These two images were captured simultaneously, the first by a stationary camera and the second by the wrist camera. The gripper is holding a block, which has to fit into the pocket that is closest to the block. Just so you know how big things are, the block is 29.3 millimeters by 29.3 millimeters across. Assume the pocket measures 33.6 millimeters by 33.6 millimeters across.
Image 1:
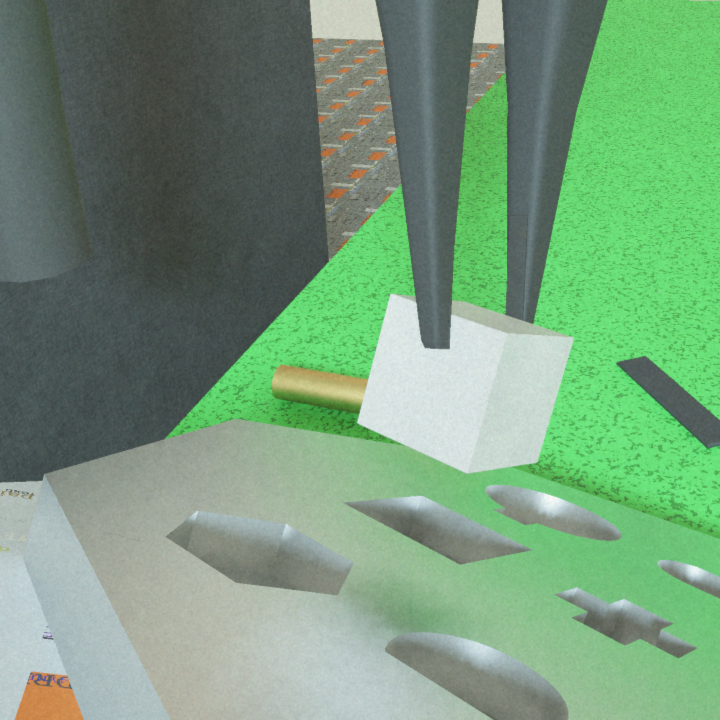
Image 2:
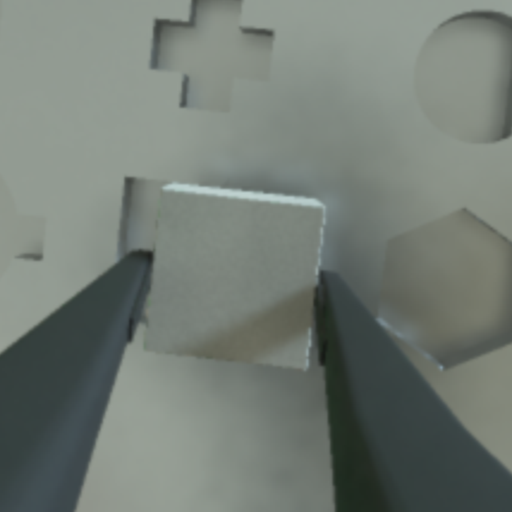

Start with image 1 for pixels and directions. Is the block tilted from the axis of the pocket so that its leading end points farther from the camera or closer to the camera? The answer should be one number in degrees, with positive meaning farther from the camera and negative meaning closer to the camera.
+3
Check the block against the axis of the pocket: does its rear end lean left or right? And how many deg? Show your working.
Leading end at (448, 443)
20 mm back along its center line: (472, 356)
If it were straight, that would be at (475, 356)
The difference has a component of 2.7 px left
At about 4.65 px/mm, that's 2.7 / 4.65 = 0.6 mm
Its rear end leans asin(0.6 / 20) = 2° that way, so its leading end points right
Answer: left, 2°
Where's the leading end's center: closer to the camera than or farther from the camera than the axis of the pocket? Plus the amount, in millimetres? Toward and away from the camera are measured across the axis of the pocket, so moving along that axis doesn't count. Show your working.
Leading end at (448, 443), pocket at (439, 526)
Gap along the axis ≈ 21.9 mm
Pushed straight in, it lands at (419, 535)
Its miss has a component of 14.7 px closer to the camera
Scale that way ≈ 1.22 px/mm
Offset = 14.7 / 1.22 = 12.0 mm
Answer: closer, 12.0 mm
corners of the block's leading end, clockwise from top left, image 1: (357, 423), (432, 418), (536, 462), (467, 474)
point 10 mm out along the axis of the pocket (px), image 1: (451, 486)
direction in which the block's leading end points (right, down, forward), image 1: [-0.24, 0.95, 0.18]
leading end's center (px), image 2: (235, 261)
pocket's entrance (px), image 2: (188, 256)
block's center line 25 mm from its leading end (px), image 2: (234, 276)
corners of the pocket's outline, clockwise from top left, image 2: (124, 176), (269, 192), (252, 338), (109, 319)
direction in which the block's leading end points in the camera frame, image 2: [0.04, -0.05, 1.00]
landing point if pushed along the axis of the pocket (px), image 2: (242, 251)
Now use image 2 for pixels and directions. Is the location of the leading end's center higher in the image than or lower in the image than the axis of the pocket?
higher
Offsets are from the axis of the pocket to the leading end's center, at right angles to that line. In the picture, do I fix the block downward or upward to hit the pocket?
Fix it downward in the picture.
